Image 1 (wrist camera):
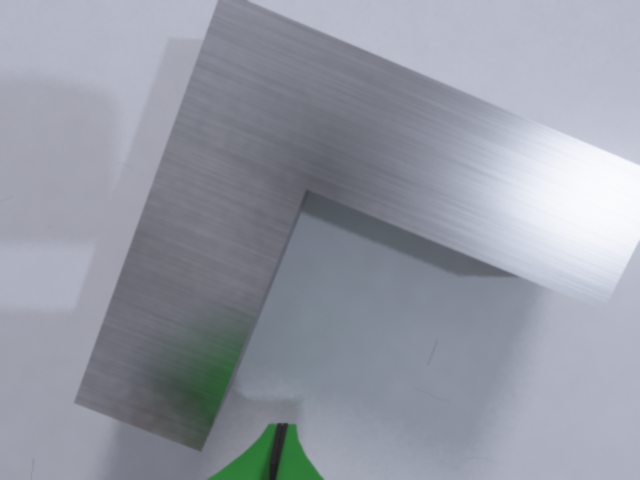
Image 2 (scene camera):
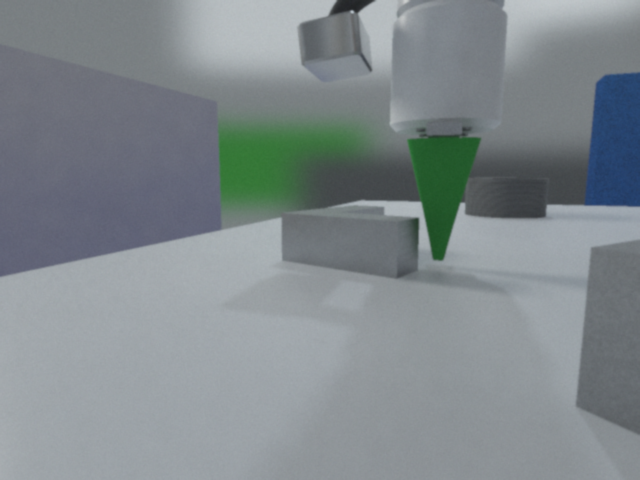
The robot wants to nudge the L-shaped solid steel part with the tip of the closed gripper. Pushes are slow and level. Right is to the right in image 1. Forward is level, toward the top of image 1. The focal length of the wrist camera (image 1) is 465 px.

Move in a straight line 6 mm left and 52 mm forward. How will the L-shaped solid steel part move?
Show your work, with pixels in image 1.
The push goes from (282, 433) to (254, 224).
In image 1, it goes mostly up.
The center of mass is at (326, 208).
The push's line passes left of the center of mass.
Pushing up, left of the center of mass, turns it clockwise.
Answer: It slides, and turns clockwise by about 30° (seen from above).

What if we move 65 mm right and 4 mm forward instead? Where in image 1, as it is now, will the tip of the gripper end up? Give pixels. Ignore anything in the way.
(547, 421)
